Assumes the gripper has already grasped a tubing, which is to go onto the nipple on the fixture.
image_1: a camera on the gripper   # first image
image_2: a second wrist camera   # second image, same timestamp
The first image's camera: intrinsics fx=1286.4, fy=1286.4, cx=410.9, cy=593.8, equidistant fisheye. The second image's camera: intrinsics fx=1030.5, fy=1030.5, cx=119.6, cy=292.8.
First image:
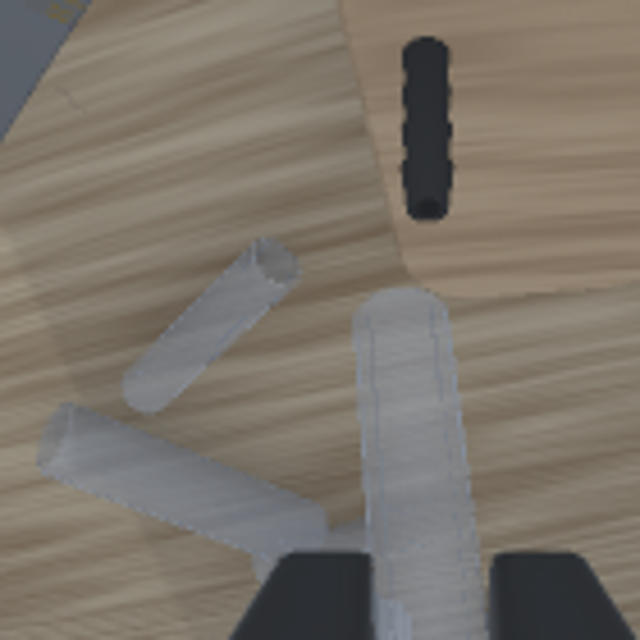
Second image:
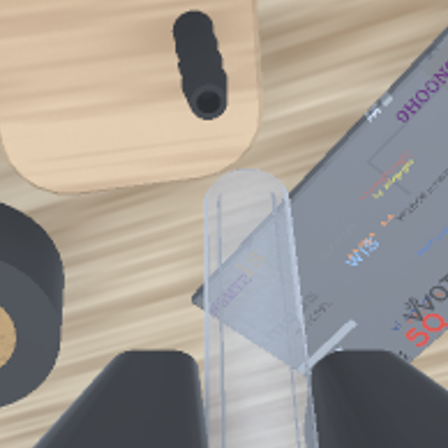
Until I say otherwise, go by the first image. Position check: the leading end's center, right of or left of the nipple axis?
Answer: Left
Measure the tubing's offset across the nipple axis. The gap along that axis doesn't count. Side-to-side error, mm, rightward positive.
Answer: -2.9 mm
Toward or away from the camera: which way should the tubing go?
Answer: Away from the camera
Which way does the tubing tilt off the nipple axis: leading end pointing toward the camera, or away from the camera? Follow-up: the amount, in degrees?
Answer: Away, 5°
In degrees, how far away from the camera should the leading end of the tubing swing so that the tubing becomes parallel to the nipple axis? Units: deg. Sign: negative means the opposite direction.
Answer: -5
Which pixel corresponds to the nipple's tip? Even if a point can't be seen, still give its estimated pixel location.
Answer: (427, 208)
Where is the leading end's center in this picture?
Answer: (400, 318)
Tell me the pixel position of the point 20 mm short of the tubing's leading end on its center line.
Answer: (415, 471)
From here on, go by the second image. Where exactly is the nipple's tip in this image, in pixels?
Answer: (208, 102)
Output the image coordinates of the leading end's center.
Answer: (246, 203)
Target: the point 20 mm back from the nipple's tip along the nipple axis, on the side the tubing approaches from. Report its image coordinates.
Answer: (223, 171)
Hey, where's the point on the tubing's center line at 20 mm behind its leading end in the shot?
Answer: (253, 313)
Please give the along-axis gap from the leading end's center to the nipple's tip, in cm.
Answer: 1.98 cm
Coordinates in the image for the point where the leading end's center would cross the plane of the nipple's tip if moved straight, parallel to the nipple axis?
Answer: (229, 132)
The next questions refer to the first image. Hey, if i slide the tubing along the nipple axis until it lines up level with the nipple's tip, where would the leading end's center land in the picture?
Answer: (401, 183)
